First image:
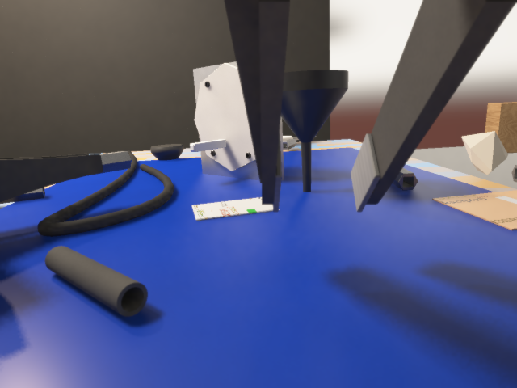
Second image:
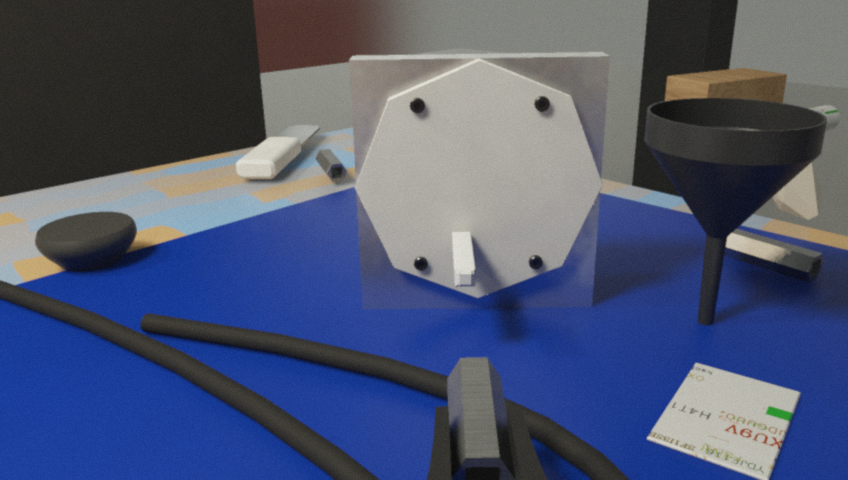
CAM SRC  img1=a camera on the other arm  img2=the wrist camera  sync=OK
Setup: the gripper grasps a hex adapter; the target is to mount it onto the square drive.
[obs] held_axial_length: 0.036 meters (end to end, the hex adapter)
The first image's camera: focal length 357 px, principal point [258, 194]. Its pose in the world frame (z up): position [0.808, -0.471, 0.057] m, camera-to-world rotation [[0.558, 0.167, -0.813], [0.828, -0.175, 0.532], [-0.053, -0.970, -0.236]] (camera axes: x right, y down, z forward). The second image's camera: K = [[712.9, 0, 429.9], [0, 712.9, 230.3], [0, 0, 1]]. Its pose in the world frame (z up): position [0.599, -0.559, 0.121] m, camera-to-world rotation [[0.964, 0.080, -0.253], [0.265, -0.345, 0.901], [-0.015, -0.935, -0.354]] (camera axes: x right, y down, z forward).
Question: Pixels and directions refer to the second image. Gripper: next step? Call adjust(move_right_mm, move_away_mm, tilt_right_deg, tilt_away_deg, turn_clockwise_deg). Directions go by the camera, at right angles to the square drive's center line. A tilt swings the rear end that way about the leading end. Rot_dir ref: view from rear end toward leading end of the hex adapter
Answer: adjust(0.1, -1.2, 0, 0, 1)
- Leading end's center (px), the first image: [126, 159]
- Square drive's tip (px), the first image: [191, 148]
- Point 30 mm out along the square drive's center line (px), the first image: [157, 153]
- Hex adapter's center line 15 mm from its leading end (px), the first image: [104, 163]
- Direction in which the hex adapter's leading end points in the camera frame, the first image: [0.66, -0.21, 0.72]
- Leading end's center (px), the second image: [474, 377]
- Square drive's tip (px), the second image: [465, 279]
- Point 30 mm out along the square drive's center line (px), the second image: [469, 325]
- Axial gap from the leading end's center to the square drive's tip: 53.4 mm
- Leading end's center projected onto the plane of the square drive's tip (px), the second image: [465, 282]
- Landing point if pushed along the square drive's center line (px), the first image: [192, 149]
